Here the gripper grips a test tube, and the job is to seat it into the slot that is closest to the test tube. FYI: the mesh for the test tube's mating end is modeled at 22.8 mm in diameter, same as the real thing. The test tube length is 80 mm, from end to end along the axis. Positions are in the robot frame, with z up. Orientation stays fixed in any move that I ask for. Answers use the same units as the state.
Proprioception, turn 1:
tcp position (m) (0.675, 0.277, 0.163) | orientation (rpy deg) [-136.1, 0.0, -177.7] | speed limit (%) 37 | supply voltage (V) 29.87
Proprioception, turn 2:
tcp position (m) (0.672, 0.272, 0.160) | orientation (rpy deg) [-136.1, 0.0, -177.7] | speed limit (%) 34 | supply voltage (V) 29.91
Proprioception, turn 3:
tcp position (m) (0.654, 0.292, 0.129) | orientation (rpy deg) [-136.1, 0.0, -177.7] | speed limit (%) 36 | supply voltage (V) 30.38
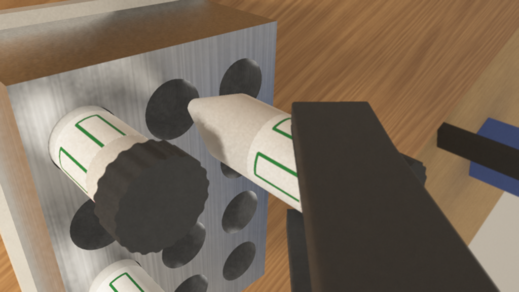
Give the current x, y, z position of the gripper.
(0.654, 0.292, 0.129)

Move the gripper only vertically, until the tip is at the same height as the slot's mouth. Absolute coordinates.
(0.654, 0.292, 0.120)

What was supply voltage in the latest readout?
30.38 V
